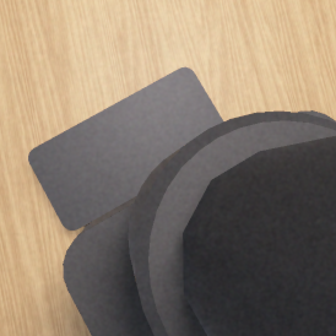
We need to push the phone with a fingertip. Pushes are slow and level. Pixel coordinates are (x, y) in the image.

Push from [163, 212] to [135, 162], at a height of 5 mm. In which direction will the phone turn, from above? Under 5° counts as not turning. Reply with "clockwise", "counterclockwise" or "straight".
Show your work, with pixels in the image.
In the image, it goes mostly up.
The center of mass is at [129, 147].
The push's line passes through the center of mass.
Pushing up, through the center of mass, slides it with almost no turn.
Answer: straight
